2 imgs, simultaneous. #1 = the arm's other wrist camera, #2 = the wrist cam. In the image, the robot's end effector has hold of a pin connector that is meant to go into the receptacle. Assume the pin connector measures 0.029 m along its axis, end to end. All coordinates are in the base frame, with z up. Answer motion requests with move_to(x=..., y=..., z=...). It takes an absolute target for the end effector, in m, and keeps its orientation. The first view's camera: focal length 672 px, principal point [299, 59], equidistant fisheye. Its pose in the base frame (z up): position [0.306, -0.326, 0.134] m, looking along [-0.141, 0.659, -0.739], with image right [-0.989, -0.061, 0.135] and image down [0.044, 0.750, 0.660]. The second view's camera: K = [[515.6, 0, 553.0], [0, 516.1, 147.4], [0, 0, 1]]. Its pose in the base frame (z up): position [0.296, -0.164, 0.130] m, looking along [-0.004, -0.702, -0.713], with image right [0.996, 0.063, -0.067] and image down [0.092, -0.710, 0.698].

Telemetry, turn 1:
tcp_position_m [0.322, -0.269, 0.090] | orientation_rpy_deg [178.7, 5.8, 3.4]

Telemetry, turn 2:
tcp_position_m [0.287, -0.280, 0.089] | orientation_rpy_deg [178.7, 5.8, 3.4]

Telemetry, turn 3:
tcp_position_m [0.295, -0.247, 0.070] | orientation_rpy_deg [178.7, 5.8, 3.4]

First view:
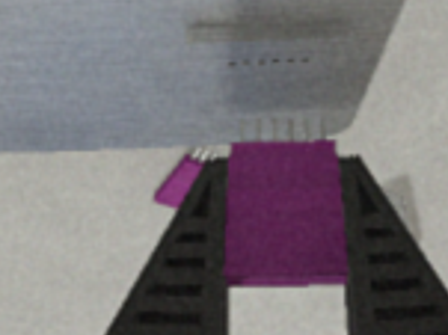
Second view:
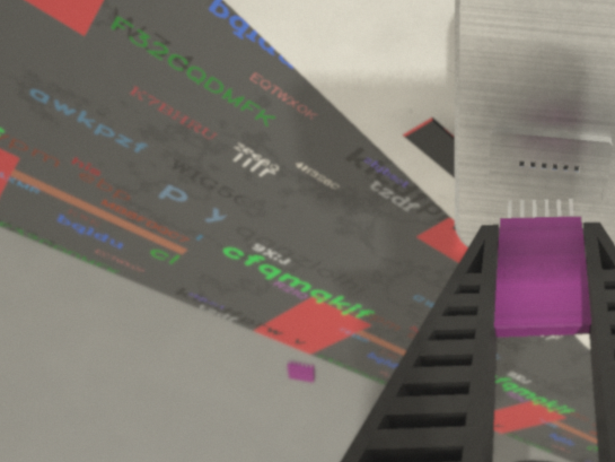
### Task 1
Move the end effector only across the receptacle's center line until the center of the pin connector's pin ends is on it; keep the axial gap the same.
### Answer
move_to(x=0.296, y=-0.245, z=0.069)
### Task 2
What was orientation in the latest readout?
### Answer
[178.7, 5.8, 3.4]
